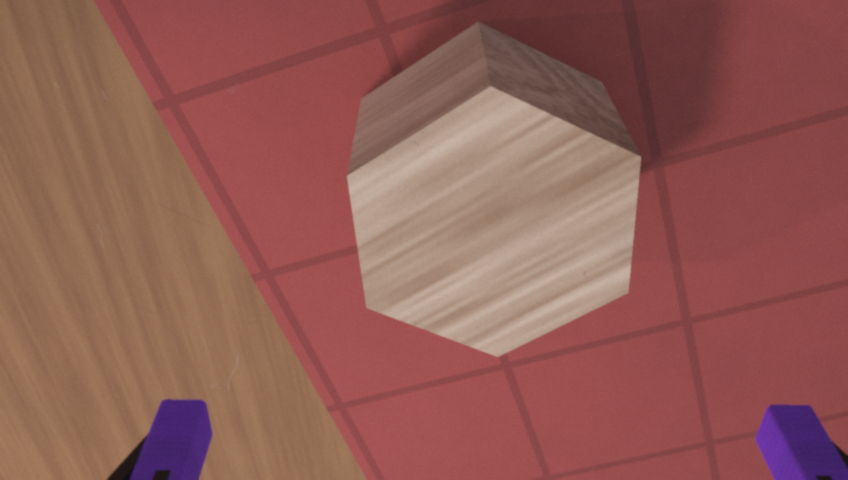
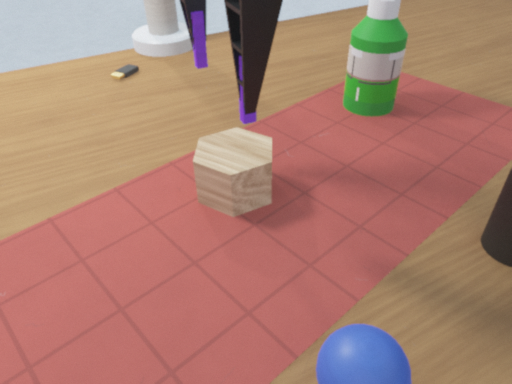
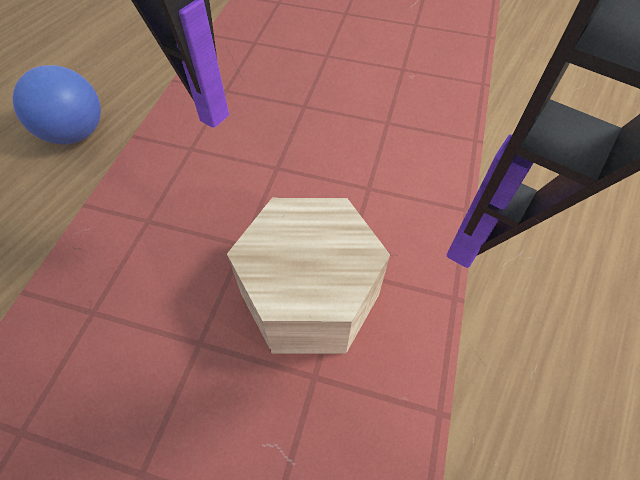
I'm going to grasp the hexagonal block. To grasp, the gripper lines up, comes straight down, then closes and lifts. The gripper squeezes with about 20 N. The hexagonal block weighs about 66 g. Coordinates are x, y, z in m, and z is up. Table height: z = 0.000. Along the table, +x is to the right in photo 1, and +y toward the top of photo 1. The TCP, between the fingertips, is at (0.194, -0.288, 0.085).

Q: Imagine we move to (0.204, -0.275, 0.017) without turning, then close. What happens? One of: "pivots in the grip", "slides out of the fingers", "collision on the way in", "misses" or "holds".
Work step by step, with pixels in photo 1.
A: Open fingertips: (318, 149) and (706, 153)
Their height above the table: 0.017 m
Way in: clear.
The fingers overlap it by 0.022 m from their tips.
Width at the pads: 0.057 m
Once gripped, the pads press on it head-on.
Weight: about 66 g
Center of mass: (488, 191), 0.009 m horizontally from the middle of where it's gripped
The pads can hold that.
Answer: holds

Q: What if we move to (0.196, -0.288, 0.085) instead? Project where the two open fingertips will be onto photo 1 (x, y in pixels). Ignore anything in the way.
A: (223, 417) and (772, 421)

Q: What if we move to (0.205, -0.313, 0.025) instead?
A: (329, 306) and (687, 310)

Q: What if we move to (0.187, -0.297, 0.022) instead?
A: (248, 242) and (619, 245)

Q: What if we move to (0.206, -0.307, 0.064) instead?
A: (314, 401) and (759, 405)

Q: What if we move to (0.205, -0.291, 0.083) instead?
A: (282, 420) and (817, 425)

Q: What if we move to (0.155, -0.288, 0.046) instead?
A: (63, 273) and (495, 277)
